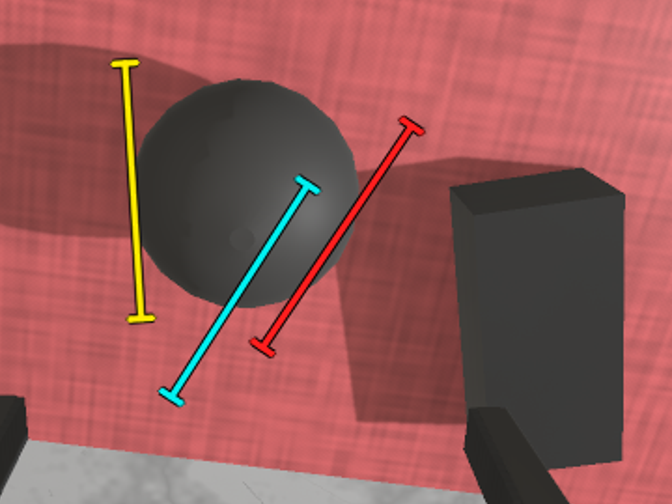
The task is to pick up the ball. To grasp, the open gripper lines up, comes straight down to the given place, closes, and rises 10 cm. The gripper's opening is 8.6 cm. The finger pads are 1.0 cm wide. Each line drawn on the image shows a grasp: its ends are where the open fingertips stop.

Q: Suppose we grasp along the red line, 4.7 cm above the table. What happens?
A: It slips out as the fingers close.
